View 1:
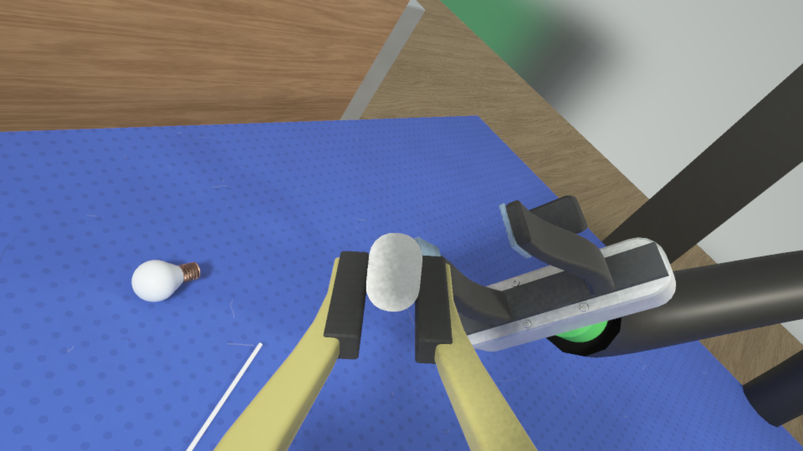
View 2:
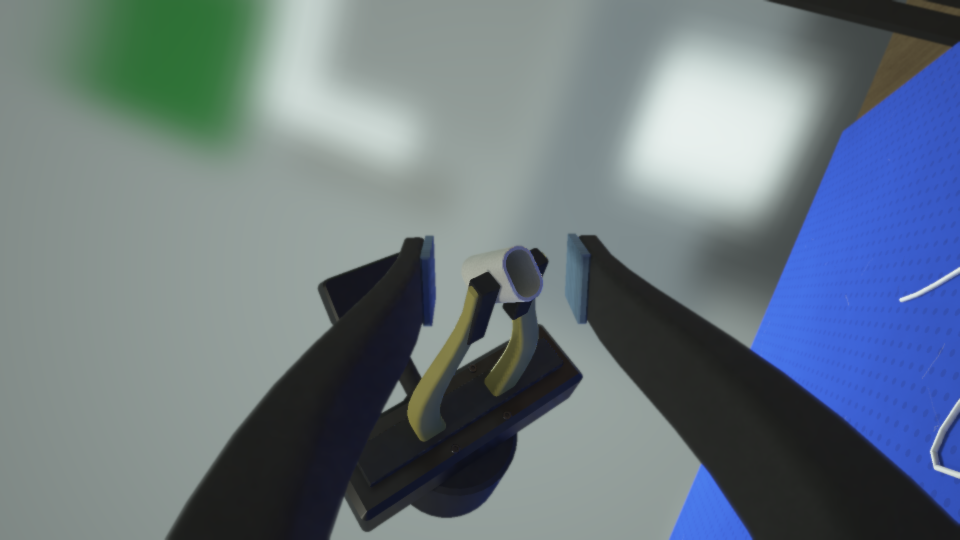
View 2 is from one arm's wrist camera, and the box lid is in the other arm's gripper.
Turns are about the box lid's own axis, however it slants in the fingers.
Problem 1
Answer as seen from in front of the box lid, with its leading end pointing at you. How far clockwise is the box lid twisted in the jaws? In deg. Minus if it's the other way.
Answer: -2.5
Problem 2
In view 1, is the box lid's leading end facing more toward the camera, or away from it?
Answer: away
